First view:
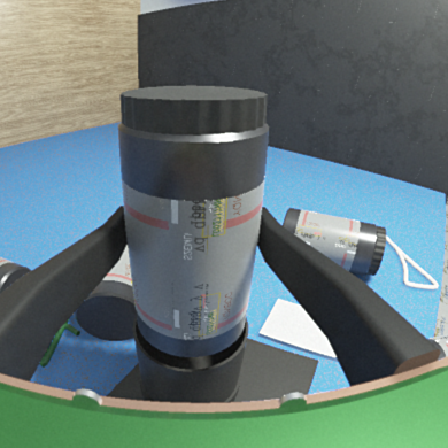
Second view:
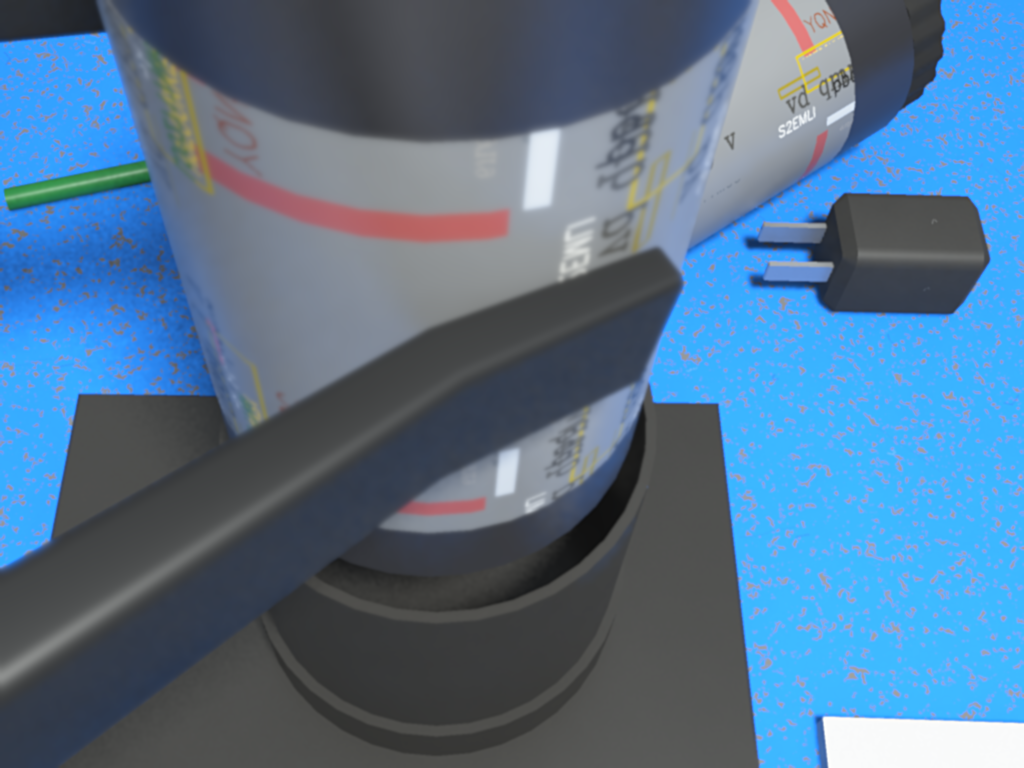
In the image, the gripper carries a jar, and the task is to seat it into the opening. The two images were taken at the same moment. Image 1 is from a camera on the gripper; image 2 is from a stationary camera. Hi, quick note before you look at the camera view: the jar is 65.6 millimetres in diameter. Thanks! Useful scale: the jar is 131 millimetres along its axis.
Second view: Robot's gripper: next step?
It's lined up and straight, so guide it straight in.
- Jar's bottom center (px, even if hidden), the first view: [191, 316]
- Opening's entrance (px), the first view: [190, 324]
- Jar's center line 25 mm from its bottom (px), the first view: [191, 287]
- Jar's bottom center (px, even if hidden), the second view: [432, 391]
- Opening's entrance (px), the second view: [440, 415]
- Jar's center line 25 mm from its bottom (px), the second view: [432, 302]
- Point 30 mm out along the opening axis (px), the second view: [440, 314]
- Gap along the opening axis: 0.009 m
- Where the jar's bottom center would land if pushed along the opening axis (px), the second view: [433, 418]
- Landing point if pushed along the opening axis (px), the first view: [190, 326]
